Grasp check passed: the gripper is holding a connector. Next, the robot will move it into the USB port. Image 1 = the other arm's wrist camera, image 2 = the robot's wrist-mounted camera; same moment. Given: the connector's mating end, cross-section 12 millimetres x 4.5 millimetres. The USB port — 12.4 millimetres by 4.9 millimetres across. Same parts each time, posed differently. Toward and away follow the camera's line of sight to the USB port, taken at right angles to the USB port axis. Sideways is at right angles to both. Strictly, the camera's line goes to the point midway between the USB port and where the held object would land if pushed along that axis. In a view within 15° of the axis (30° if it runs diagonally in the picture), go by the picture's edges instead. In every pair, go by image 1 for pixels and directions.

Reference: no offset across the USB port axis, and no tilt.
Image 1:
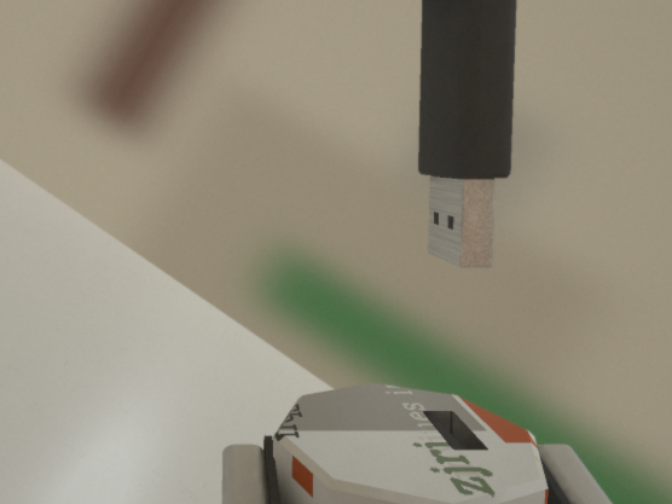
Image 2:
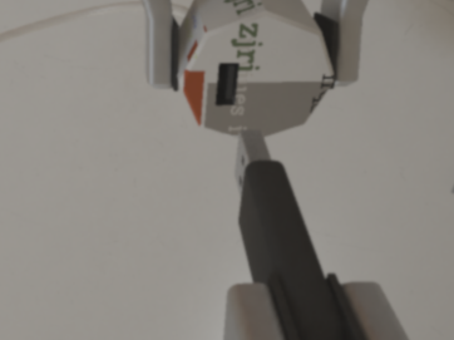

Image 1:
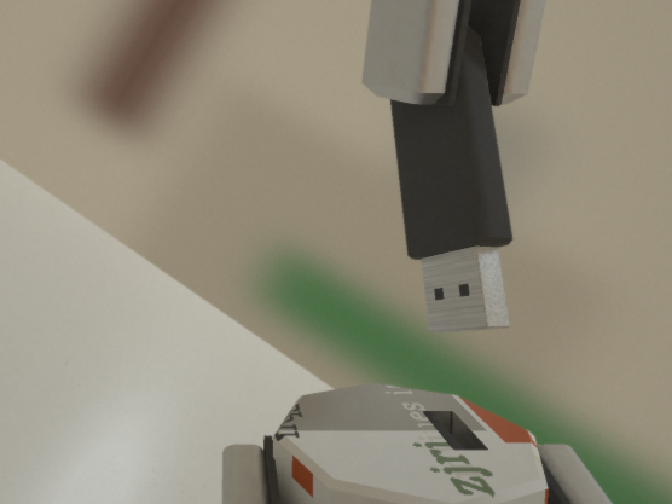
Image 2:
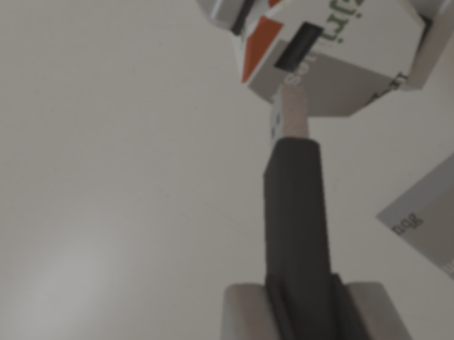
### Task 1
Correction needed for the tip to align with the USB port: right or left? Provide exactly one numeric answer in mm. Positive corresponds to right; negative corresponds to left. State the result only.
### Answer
-1.6
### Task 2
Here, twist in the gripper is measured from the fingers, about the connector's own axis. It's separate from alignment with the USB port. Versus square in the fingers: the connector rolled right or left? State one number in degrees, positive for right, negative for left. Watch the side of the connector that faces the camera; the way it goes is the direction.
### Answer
+1.5
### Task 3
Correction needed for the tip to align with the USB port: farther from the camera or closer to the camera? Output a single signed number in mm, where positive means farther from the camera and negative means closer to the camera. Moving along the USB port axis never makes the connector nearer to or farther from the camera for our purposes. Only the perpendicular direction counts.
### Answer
-5.2
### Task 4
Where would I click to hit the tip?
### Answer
[467, 330]
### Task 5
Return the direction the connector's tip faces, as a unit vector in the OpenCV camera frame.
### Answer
[0.02, 0.96, -0.26]
